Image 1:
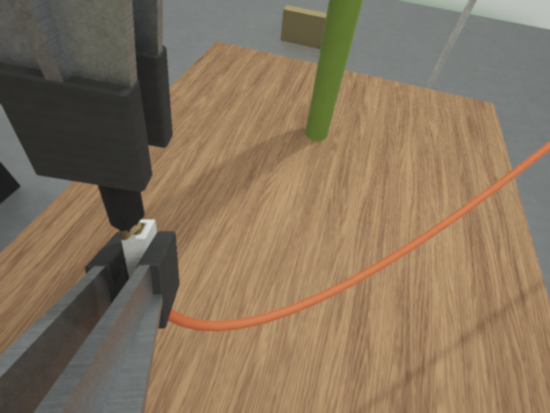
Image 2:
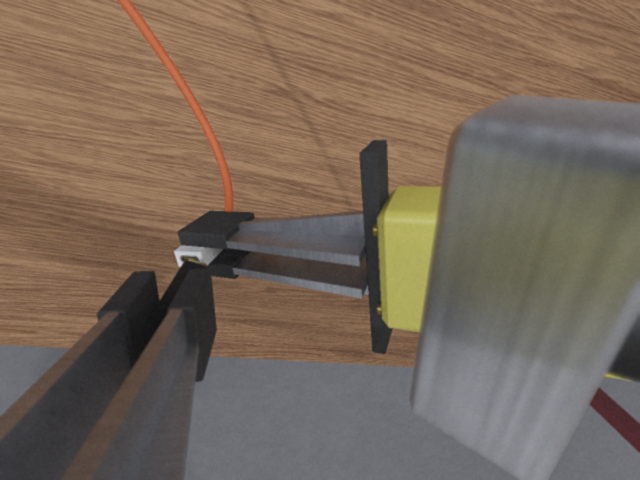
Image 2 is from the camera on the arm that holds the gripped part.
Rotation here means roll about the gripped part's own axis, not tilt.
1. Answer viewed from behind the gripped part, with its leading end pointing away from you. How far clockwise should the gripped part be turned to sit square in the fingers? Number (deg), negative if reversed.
-21.4

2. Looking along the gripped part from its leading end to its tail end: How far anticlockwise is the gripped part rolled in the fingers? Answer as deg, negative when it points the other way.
+21.4
